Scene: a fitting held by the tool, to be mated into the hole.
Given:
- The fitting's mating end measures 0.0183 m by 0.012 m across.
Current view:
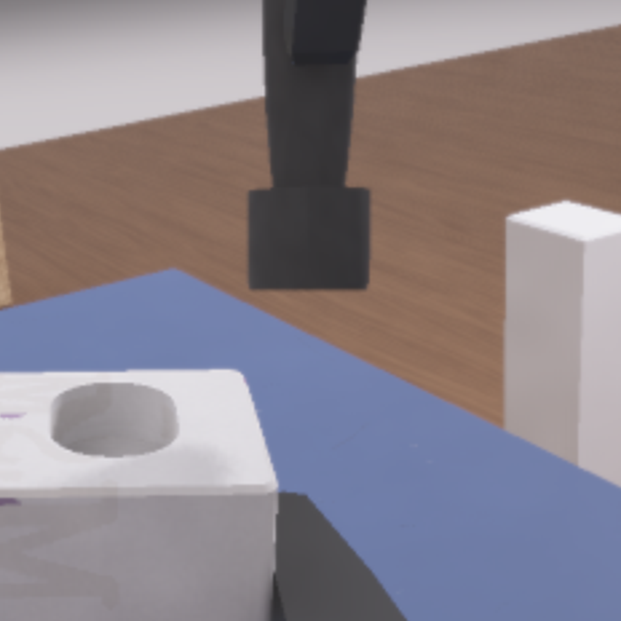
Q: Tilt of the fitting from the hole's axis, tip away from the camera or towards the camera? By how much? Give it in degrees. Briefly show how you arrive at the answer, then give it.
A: If it were straight, the fitting would be seen about 72° from end-on
It's seen about 90° from end-on
Its rear end leans 90 - 72 = 18° away from the camera, so its tip points towards the camera
Answer: 18 degrees towards
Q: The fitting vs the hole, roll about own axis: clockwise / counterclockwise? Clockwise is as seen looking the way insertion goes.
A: clockwise
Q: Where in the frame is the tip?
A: (308, 290)
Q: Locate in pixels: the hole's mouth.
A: (113, 417)
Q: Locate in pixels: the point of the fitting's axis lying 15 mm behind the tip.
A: (309, 139)
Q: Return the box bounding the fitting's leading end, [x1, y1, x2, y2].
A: [250, 289, 366, 290]
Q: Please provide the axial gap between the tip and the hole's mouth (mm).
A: 14.3
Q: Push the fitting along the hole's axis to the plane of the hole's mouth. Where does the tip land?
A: (301, 419)
